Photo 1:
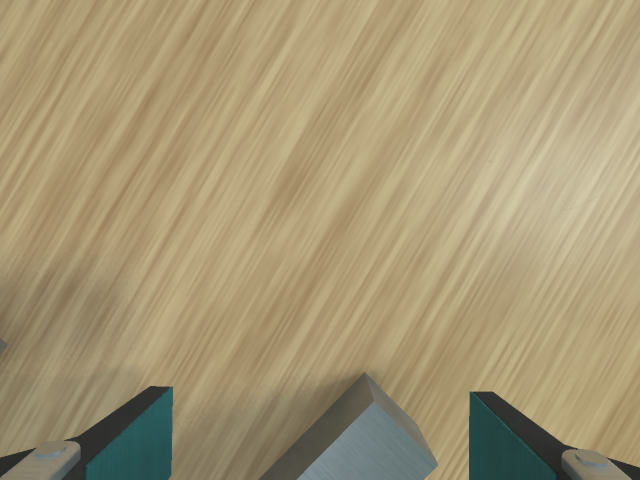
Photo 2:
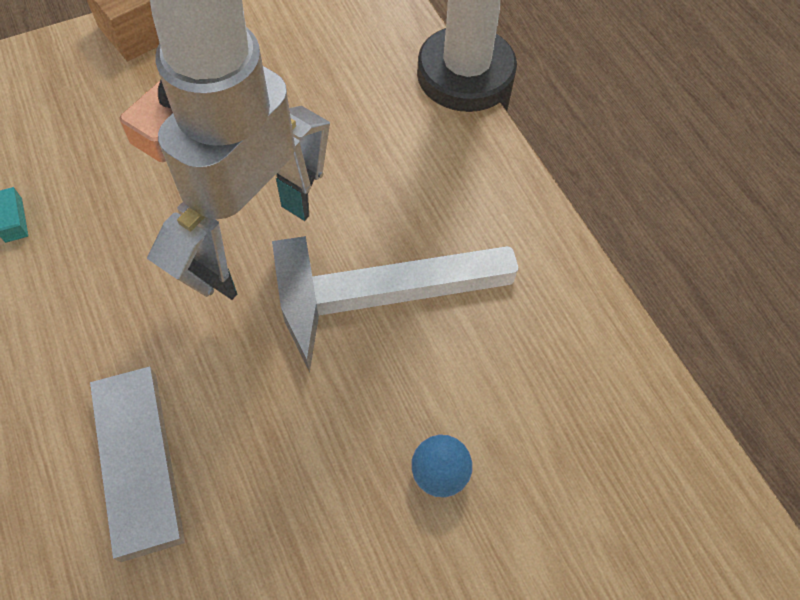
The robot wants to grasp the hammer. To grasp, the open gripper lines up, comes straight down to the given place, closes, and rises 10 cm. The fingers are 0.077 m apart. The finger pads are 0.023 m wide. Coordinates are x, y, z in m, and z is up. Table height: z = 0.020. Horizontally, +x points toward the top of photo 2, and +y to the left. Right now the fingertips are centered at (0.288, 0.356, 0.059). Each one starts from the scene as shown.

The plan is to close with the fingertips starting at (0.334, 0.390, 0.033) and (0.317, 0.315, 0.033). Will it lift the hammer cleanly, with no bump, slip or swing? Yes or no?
No

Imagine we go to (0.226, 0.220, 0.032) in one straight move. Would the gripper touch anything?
Yes

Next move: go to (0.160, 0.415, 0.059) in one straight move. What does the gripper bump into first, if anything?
Nothing

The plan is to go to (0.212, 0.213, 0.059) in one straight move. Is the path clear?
Yes

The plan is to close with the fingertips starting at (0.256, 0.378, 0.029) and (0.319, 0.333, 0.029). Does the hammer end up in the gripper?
No

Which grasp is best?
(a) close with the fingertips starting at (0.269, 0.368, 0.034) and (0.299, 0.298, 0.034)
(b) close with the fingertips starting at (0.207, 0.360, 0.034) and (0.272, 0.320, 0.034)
(a)

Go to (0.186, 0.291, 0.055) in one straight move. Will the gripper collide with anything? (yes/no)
no

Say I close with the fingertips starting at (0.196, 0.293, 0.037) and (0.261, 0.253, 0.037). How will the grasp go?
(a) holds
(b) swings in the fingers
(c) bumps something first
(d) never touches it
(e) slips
c
